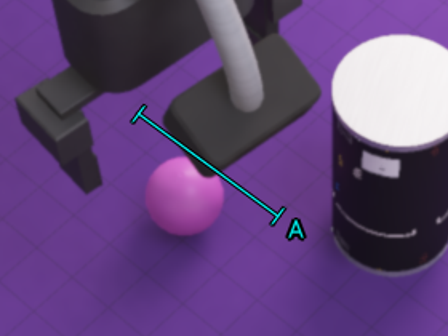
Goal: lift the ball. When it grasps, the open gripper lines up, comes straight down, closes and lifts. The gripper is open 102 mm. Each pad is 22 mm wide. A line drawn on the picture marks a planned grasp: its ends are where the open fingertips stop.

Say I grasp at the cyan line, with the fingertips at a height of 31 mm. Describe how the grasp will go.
It slips out of the fingers as they lift.
